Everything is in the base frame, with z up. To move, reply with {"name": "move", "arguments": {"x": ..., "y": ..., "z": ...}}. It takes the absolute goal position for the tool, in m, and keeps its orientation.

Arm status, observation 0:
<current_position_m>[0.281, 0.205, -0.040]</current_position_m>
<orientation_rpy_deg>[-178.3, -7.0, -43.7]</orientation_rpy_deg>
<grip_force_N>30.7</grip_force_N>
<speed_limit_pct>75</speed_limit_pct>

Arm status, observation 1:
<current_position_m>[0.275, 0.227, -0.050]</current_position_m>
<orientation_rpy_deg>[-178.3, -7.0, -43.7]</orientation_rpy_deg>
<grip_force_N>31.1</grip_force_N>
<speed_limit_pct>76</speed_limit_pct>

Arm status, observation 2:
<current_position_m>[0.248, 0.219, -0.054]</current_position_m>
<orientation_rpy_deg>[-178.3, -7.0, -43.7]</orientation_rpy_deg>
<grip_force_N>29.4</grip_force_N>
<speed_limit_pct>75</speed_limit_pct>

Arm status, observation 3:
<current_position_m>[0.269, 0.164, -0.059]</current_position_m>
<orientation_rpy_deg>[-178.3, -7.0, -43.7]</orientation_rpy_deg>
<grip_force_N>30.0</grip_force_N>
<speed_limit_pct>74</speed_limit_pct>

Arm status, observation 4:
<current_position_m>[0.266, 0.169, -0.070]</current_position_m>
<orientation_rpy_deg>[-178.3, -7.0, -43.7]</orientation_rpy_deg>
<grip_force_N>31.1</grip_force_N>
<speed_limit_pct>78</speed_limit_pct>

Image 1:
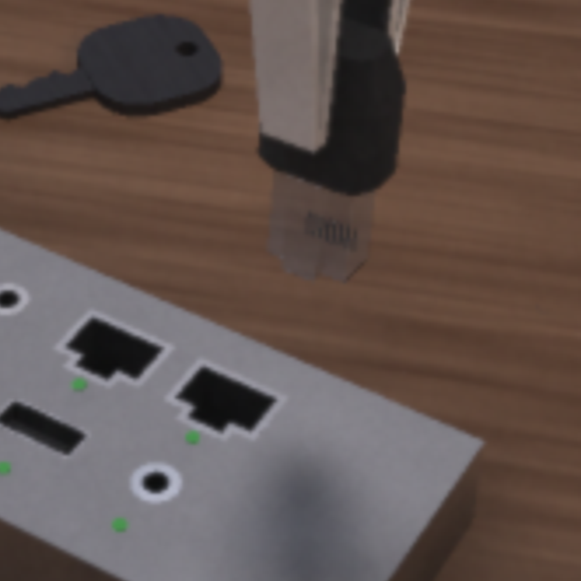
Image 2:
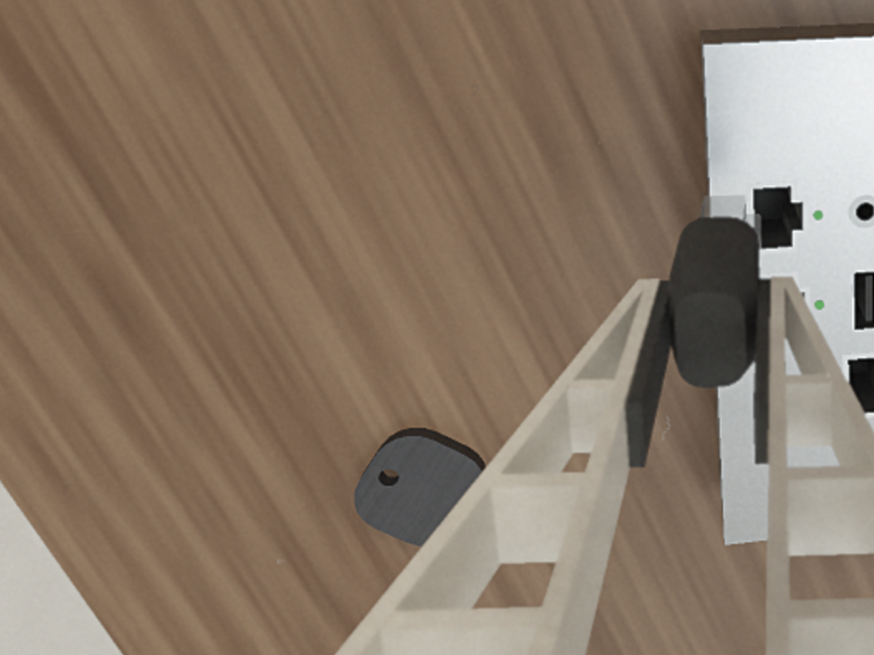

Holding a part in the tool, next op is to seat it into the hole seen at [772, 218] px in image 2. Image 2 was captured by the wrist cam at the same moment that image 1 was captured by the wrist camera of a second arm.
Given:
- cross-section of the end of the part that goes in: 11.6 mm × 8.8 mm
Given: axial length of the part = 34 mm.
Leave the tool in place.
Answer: {"name": "move", "arguments": {"x": 0.266, "y": 0.169, "z": -0.070}}

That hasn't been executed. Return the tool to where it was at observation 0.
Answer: {"name": "move", "arguments": {"x": 0.281, "y": 0.205, "z": -0.040}}
